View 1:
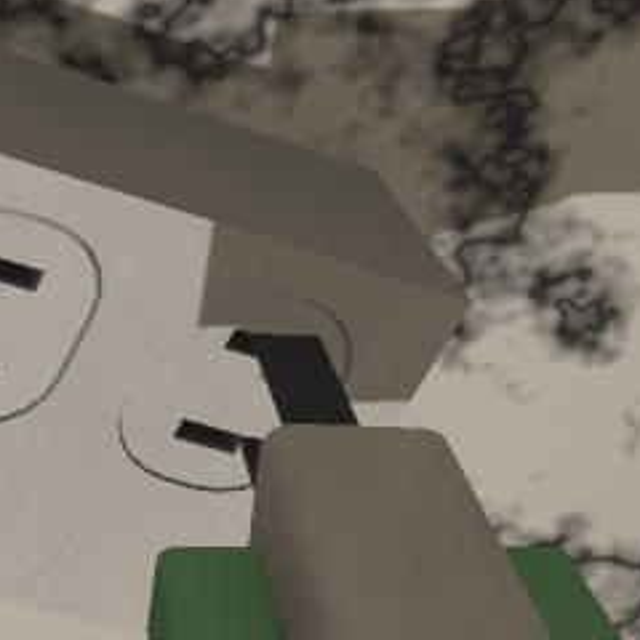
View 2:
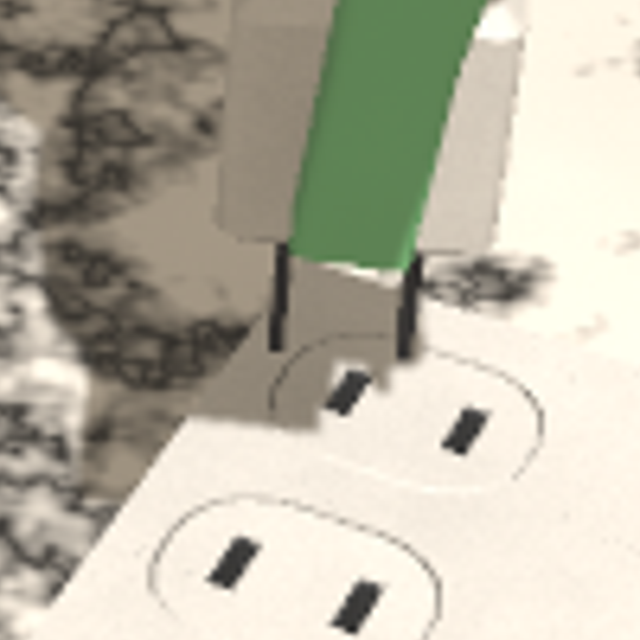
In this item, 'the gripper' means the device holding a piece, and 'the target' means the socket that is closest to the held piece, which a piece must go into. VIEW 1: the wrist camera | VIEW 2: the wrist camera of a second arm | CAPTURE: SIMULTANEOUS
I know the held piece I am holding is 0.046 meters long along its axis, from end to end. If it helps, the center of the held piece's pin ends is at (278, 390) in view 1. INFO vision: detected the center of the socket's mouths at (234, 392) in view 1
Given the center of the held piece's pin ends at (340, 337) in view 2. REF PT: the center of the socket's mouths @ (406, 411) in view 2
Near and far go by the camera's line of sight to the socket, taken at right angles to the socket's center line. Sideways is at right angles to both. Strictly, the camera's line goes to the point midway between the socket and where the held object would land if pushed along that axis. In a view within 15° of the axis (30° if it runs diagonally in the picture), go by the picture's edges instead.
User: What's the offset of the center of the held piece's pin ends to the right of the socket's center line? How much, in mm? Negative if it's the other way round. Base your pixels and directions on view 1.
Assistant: 4
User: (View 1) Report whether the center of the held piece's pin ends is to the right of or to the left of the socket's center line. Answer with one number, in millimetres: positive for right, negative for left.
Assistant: 4
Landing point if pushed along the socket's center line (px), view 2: (332, 397)
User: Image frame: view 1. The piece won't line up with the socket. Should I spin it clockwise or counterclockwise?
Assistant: Spin it 21° clockwise.
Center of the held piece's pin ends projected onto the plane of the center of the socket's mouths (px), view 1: (252, 335)
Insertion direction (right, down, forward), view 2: [-0.04, 0.78, 0.63]
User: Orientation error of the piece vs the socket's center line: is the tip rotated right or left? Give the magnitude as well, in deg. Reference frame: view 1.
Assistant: Right, 4°
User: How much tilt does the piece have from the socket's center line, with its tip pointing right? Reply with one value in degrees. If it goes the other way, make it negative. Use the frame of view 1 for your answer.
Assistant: 4
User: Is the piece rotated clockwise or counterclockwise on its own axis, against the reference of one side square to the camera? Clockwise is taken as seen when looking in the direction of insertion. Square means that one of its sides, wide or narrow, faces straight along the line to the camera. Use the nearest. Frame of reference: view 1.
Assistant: Clockwise
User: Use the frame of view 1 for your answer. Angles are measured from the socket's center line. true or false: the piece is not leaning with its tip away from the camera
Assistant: false
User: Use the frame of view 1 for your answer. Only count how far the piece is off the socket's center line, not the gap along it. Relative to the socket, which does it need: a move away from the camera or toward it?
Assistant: away
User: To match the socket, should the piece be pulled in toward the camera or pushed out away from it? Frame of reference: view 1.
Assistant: Pushed out
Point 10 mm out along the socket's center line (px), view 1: (266, 468)
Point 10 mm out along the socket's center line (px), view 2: (418, 333)
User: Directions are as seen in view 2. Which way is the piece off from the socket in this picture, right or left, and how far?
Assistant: Left, 8 mm
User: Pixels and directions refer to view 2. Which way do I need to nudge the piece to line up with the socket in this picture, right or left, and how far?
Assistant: Right, 8 mm
